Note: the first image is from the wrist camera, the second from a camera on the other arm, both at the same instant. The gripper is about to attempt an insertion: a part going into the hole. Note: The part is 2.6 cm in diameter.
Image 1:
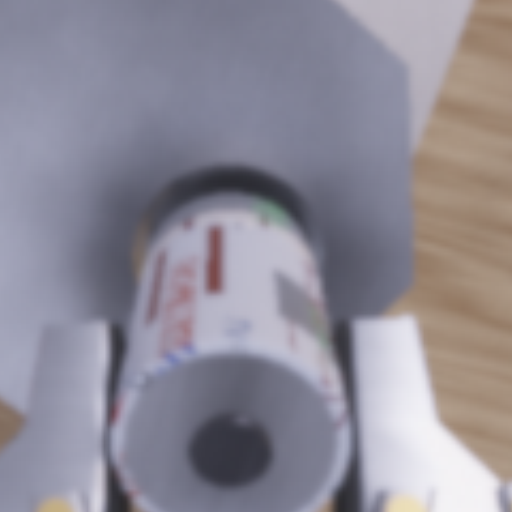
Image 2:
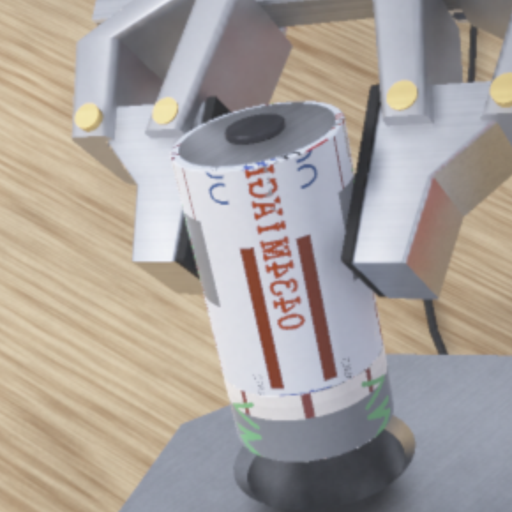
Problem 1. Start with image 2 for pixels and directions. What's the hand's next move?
It's lined up and straight, so slide it straight in.
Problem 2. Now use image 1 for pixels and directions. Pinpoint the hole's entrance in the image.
[228, 256]
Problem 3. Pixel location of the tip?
[229, 273]
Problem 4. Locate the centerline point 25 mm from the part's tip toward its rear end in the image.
[229, 346]
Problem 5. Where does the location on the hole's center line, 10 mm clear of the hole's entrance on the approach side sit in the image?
[228, 279]
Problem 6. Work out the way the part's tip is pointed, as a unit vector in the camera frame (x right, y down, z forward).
[0.01, -0.40, 0.92]
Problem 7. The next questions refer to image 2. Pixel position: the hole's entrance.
[323, 455]
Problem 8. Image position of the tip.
[315, 418]
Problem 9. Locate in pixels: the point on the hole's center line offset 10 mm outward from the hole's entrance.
[312, 404]
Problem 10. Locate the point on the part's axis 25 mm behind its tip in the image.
[287, 284]
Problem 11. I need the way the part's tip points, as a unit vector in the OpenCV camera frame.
[0.24, 0.84, 0.49]
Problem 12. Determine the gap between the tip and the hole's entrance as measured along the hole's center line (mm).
7
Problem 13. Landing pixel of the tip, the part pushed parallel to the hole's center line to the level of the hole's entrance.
[322, 454]
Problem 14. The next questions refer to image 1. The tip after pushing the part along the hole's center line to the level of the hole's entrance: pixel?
[229, 256]
